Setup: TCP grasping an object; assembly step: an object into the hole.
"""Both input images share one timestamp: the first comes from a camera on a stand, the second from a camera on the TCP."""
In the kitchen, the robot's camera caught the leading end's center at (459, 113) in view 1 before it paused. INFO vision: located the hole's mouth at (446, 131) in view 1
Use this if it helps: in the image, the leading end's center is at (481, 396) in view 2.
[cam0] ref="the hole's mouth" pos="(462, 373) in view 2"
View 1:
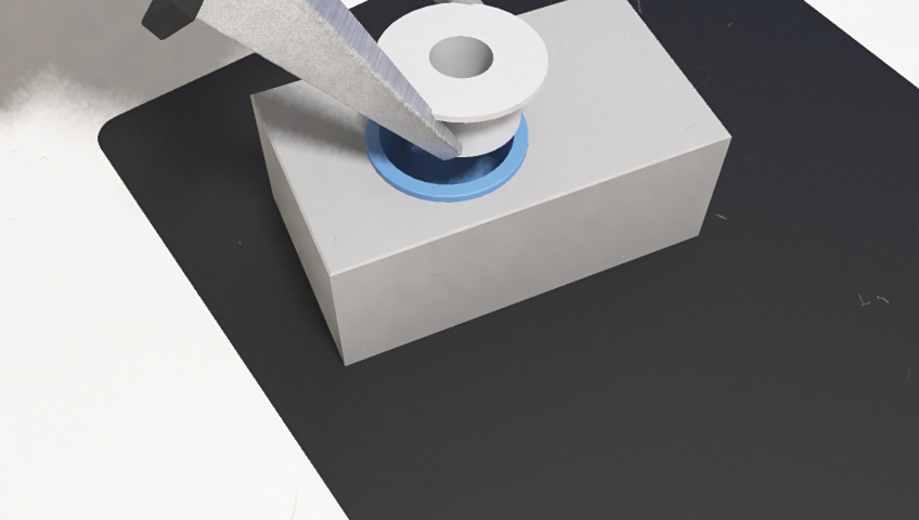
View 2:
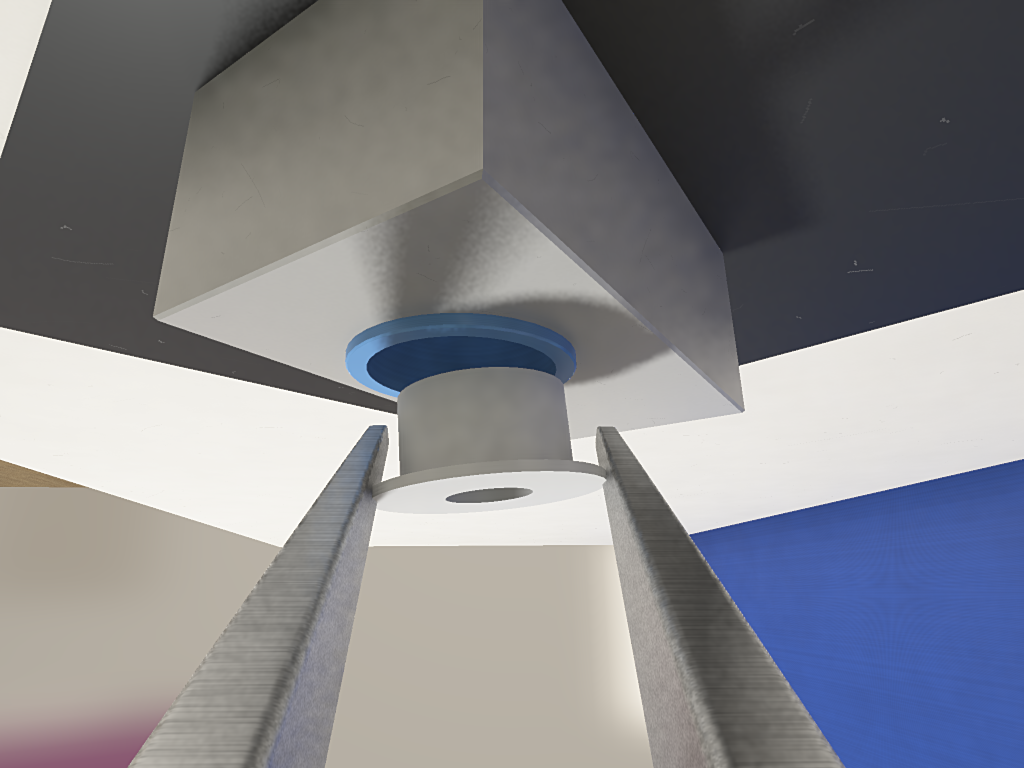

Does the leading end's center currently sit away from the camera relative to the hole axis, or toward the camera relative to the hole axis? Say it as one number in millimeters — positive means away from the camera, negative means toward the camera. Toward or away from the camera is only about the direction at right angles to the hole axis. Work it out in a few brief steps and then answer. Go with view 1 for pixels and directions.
View 1: leading end at (459, 113), hole at (446, 131)
View 2: leading end at (481, 396), hole at (462, 373)
Let g be the gap along the axis, d the offset away from view 1's camera, and s the offset to the right in view 1
s ≈ 3.7 mm
In view 1 it looks 5.1 mm out along the axis: 0.66 g + 0.75 d - 0.01 s = 5.1
In view 2 it looks 4.9 mm out along the axis: 0.94 g - 0.08 d + 0.33 s = 4.9
Solving: g = 4.2 mm, d = 3.2 mm
Answer: 3.2

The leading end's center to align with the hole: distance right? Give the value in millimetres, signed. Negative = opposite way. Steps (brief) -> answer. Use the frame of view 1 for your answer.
Leading end at (459, 113), hole at (446, 131)
Gap along the axis ≈ 4.2 mm
Pushed straight in, it lands at (459, 123)
Its miss has a component of 12.9 px right
Scale that way ≈ 3.52 px/mm
Offset = 12.9 / 3.52 = 3.7 mm
Answer: -3.7

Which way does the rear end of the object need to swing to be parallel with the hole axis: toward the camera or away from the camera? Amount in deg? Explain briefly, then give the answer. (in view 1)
Leading end at (459, 113)
20 mm back along its center line: (461, 58)
If it were straight, that would be at (460, 62)
The difference has a component of 4.2 px away from the camera
At about 2.69 px/mm, that's 4.2 / 2.69 = 1.6 mm
Its rear end leans asin(1.6 / 20) = 5° that way, so its leading end points toward the camera
Answer: 5 deg toward
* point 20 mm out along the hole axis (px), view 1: (446, 81)
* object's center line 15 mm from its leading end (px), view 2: (487, 468)
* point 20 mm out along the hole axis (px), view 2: (461, 470)
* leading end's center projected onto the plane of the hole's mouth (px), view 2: (481, 377)

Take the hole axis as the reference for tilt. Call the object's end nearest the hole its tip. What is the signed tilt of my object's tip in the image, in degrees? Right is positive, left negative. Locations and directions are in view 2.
-4°

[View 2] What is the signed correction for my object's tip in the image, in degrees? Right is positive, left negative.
4°
